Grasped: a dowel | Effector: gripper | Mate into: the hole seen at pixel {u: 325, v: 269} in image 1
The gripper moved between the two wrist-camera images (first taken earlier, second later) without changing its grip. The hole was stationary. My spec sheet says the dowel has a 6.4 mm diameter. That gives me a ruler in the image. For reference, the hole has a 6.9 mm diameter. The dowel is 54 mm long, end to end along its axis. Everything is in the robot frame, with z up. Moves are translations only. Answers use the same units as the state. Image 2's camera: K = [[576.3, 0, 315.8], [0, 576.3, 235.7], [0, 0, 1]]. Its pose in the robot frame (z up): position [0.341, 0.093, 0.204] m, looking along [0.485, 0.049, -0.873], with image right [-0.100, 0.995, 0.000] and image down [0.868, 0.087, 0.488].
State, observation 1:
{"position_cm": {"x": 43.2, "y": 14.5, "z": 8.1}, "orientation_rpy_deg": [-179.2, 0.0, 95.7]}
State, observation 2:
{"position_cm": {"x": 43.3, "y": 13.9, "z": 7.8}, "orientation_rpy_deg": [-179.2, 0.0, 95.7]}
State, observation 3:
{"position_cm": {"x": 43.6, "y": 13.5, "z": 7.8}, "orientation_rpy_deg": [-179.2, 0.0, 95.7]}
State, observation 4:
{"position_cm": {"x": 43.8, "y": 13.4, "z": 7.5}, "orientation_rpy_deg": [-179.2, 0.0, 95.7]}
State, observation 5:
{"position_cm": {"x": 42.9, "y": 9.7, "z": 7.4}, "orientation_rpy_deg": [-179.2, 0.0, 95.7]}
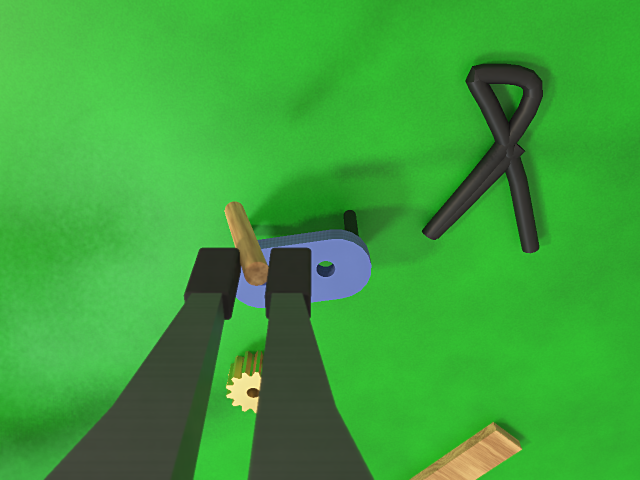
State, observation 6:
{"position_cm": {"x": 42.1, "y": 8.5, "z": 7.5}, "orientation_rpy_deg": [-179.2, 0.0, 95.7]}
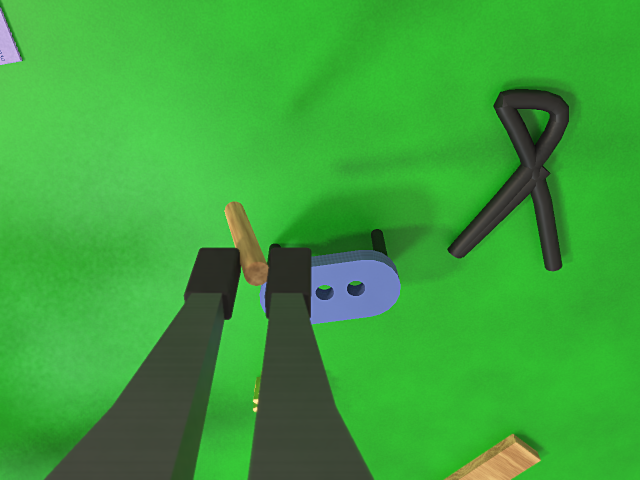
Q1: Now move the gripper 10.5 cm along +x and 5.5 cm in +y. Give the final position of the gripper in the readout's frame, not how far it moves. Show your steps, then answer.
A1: Now at {"x": 42.1, "y": 8.5, "z": 7.5}
Move by {"x": 10.5, "y": 5.5, "z": 0.0}
x: 42.1 + 10.5 = 52.6
y: 8.5 + 5.5 = 14.0
z: 7.5 + 0.0 = 7.5
So: {"x": 52.6, "y": 14.0, "z": 7.5}

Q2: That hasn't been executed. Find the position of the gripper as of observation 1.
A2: {"x": 43.2, "y": 14.5, "z": 8.1}

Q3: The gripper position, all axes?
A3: {"x": 42.1, "y": 8.5, "z": 7.5}
